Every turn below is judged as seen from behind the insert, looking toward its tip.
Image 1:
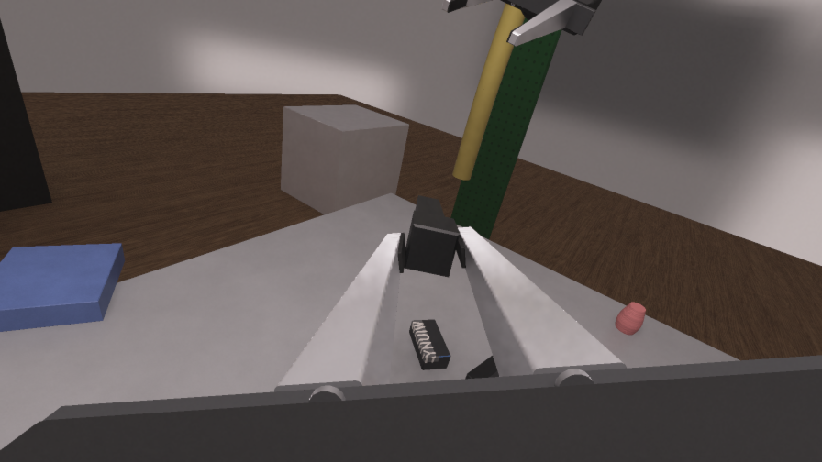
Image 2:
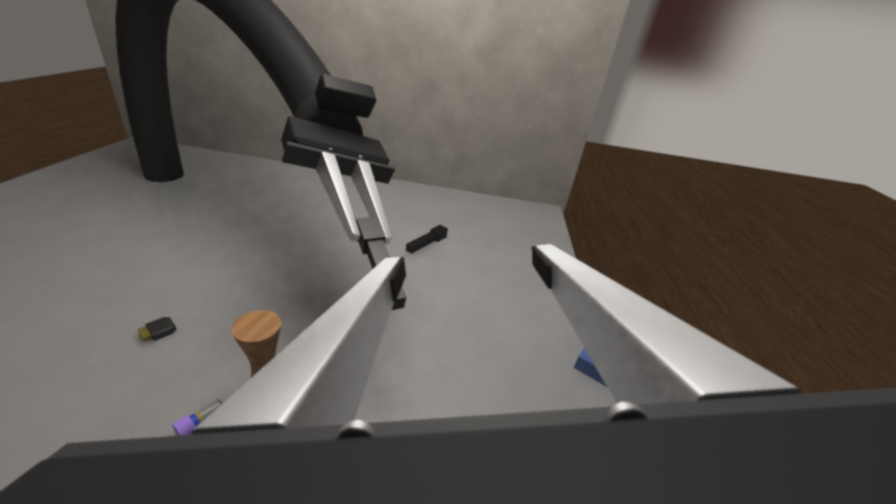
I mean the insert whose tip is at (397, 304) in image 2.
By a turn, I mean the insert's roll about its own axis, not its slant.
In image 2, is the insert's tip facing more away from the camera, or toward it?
Toward
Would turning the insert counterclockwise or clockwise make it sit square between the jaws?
Counterclockwise
